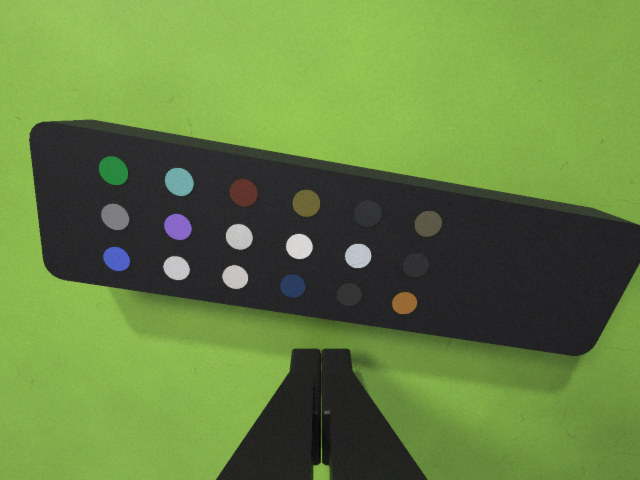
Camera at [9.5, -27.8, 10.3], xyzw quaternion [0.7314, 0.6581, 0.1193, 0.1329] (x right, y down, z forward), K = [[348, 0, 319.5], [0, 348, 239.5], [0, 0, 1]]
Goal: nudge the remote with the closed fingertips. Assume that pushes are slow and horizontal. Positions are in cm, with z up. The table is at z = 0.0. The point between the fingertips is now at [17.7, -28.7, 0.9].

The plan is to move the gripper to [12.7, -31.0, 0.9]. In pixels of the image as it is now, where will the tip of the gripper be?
[221, 239]

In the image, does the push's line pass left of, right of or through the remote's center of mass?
Left of it

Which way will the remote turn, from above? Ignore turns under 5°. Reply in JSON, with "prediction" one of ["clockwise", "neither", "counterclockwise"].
{"prediction": "clockwise"}
